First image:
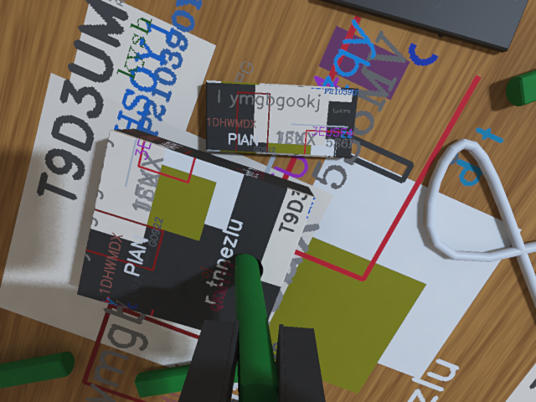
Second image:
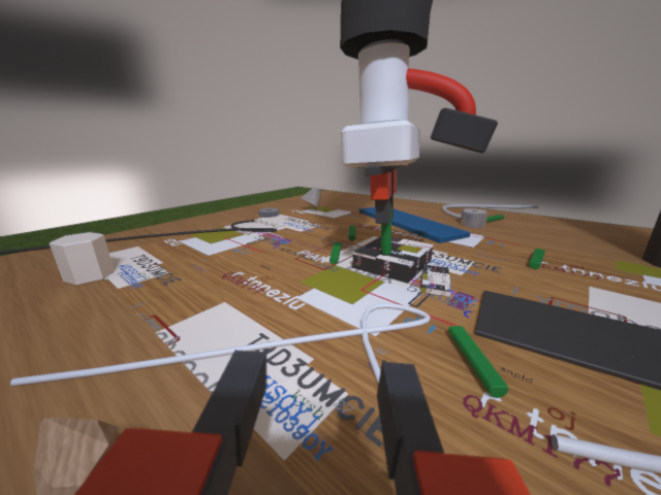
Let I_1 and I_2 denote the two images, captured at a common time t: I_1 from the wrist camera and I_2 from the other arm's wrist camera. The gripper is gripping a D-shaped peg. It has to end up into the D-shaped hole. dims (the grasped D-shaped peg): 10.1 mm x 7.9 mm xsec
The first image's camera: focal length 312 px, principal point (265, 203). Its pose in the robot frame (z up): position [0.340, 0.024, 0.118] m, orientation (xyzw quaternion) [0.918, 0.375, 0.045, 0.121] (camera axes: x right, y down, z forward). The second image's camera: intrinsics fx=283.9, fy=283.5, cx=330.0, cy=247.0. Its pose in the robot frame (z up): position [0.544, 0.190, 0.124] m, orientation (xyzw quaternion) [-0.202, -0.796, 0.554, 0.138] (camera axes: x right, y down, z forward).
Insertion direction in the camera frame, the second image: [0.00, 0.94, 0.35]
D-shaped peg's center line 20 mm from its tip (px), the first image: (246, 301)
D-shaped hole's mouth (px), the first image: (248, 270)
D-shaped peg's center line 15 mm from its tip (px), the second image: (386, 239)
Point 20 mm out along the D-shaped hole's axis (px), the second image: (385, 234)
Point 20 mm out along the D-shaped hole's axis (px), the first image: (244, 302)
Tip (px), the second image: (386, 252)
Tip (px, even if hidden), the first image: (243, 266)
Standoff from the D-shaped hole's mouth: 0.7 mm

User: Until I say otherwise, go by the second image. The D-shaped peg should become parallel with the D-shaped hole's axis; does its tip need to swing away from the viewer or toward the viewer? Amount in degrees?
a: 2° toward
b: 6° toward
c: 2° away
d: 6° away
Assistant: b
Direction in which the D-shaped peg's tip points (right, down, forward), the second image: [0.10, 0.90, 0.43]
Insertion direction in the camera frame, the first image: [0.01, -0.26, 0.97]
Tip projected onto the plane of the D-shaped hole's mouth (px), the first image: (243, 265)

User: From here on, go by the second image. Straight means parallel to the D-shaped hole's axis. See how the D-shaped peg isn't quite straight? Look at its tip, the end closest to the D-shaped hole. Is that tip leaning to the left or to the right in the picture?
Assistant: Right

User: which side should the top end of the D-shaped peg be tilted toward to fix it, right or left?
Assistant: right
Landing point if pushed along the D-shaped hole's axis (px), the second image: (386, 253)

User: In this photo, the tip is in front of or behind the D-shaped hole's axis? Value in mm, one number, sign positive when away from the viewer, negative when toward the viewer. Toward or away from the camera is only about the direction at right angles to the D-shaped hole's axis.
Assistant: 1.4

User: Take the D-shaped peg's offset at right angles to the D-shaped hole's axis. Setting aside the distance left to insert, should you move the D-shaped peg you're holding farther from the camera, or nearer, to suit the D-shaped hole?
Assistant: Nearer

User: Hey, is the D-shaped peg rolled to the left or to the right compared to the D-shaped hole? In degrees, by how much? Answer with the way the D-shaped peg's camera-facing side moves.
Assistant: 14° right

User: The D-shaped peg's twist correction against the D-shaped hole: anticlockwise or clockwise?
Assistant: The twist correction is clockwise.
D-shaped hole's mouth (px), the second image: (384, 253)

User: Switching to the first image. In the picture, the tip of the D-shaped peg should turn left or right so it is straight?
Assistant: right

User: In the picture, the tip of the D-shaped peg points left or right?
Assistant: left

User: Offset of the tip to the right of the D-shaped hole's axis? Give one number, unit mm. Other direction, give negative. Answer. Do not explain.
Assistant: -1.8
